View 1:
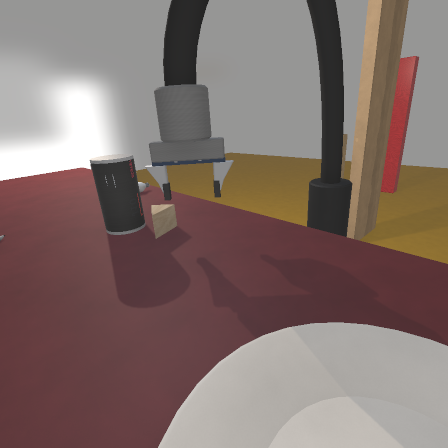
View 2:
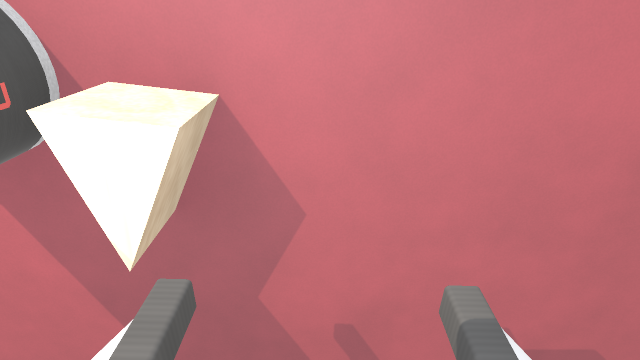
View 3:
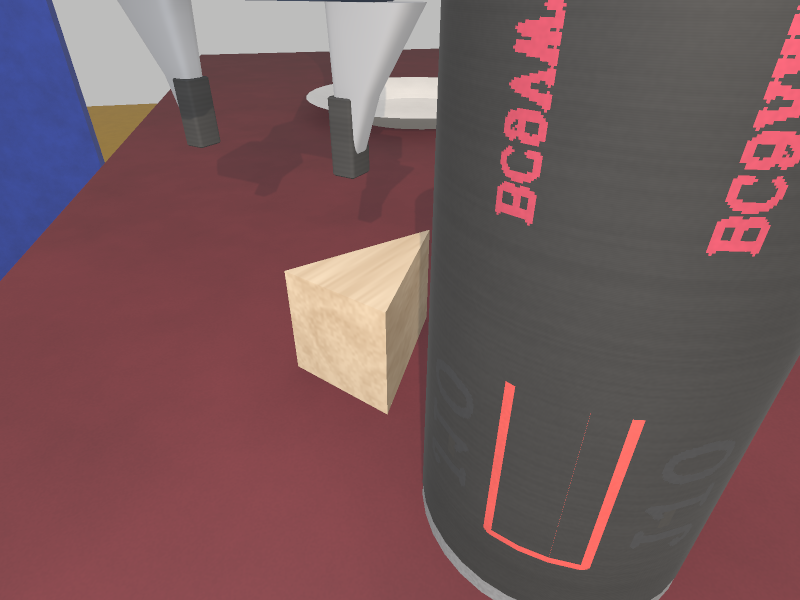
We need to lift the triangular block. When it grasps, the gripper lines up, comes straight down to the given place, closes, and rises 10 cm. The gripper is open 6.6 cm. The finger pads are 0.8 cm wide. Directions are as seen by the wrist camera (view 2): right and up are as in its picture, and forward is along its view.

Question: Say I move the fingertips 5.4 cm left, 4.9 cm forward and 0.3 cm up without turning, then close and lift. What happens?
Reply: The fingers miss it, and close on air.

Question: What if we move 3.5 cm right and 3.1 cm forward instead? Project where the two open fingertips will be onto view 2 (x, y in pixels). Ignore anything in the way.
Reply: [325, 265] and [510, 269]

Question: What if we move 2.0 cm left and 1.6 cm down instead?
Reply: [119, 351] and [365, 357]

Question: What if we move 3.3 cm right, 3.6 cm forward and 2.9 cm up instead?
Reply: [318, 184] and [495, 188]

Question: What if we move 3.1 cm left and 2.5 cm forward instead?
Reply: [129, 269] and [322, 273]

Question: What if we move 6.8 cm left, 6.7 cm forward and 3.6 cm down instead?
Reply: [100, 324] and [242, 328]

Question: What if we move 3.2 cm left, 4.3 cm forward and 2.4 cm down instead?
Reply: [154, 319] and [321, 323]
